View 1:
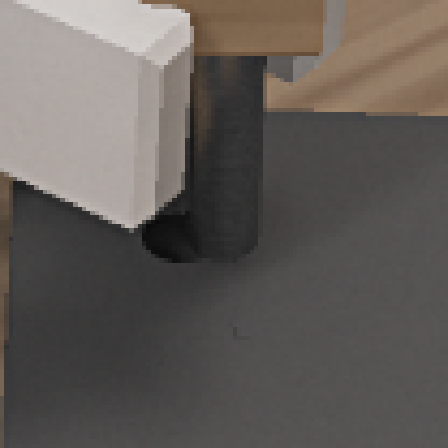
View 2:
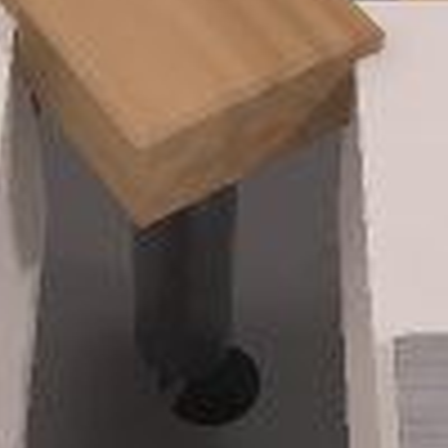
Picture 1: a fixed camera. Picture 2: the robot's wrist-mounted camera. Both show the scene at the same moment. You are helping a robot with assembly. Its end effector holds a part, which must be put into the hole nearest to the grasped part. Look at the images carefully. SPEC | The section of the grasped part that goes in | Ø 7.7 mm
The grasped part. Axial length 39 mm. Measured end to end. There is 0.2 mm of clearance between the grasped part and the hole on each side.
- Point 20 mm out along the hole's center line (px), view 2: [206, 219]
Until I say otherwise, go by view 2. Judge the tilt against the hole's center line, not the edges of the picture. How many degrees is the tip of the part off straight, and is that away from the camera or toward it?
2°, away from the camera
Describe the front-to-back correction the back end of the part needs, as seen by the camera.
Leaning away from the camera
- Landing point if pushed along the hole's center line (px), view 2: [183, 343]
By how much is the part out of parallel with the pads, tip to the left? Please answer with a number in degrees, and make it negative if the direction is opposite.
2
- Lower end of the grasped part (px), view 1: [222, 239]
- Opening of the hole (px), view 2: [210, 382]
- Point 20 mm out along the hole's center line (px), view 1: [192, 85]
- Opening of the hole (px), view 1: [180, 238]
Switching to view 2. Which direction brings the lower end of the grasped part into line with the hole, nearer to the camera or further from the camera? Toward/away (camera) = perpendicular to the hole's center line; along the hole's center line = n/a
Nearer
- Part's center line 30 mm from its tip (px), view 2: [184, 89]
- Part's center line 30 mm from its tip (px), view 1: [229, 6]
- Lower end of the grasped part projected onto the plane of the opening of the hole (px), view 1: [222, 242]
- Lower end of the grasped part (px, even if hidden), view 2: [183, 341]
